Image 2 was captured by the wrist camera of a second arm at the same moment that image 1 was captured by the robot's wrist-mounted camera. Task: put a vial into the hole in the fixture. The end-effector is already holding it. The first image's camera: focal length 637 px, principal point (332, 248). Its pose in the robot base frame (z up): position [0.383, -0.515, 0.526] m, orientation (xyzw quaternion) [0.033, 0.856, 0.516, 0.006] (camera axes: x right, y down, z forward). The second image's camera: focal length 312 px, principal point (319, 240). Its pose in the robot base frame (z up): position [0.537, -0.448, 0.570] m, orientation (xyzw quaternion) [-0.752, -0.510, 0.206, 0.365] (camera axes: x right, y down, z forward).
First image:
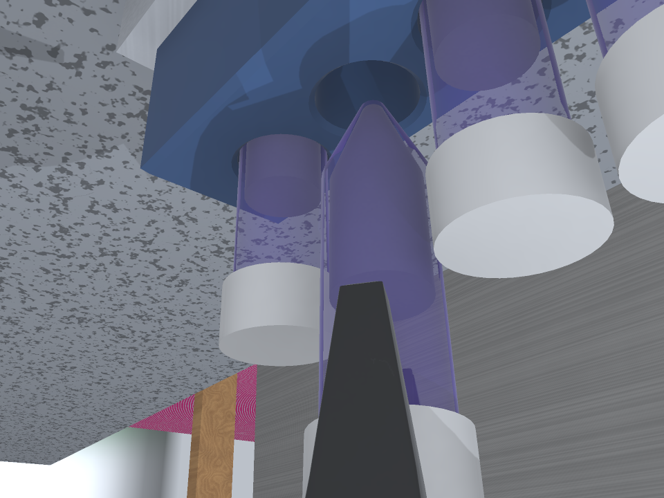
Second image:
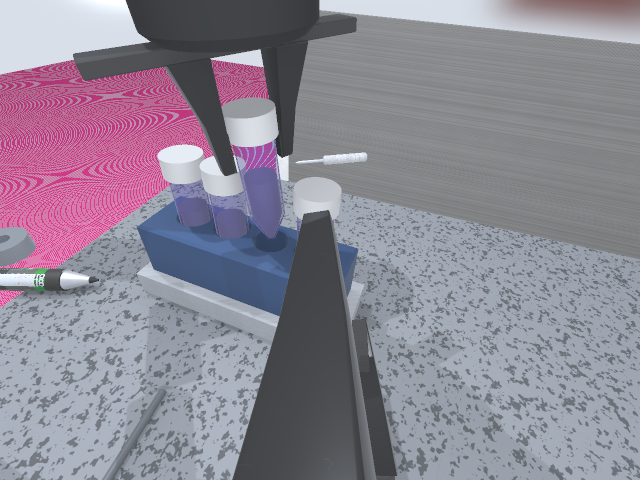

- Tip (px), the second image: (271, 236)
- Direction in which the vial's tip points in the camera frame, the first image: [0.00, -0.83, 0.56]
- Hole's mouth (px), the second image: (271, 239)
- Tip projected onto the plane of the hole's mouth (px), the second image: (271, 238)
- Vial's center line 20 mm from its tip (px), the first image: (376, 179)
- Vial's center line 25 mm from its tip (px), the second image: (266, 206)
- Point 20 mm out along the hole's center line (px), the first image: (372, 179)
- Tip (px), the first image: (372, 109)
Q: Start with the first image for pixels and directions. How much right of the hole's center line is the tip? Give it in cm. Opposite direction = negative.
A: 0.10
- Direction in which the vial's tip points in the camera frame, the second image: [0.03, 0.72, 0.69]
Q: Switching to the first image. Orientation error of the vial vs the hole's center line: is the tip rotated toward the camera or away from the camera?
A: Away
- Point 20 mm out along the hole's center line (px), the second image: (270, 215)
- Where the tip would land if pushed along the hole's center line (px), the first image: (372, 104)
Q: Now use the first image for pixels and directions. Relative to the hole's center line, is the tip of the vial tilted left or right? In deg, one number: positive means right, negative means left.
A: 0.8
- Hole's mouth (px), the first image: (367, 103)
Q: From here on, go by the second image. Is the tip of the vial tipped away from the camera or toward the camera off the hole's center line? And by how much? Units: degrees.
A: 2.5° away
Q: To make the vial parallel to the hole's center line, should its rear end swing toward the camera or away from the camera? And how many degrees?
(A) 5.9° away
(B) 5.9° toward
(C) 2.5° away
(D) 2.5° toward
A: C
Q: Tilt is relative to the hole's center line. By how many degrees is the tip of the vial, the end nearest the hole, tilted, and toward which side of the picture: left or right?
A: 5.7° to the right
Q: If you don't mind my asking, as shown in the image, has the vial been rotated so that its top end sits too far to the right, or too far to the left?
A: Its top end sits 5.7° too far to the left.
